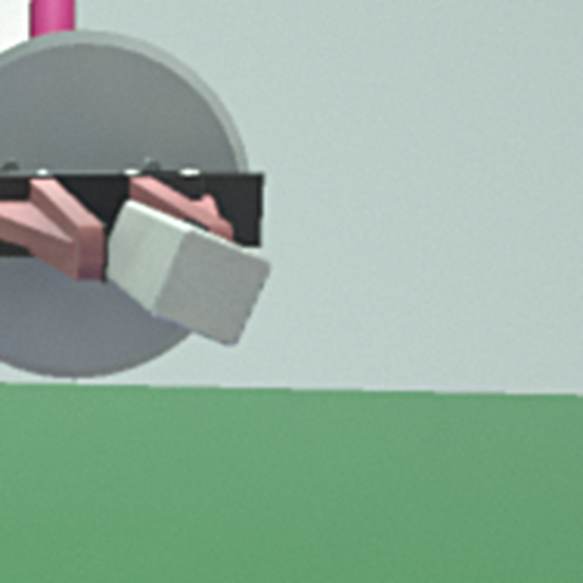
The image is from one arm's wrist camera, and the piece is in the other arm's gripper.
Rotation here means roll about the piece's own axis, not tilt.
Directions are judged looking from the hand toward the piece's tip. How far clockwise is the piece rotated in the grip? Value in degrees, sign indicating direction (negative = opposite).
-22.0
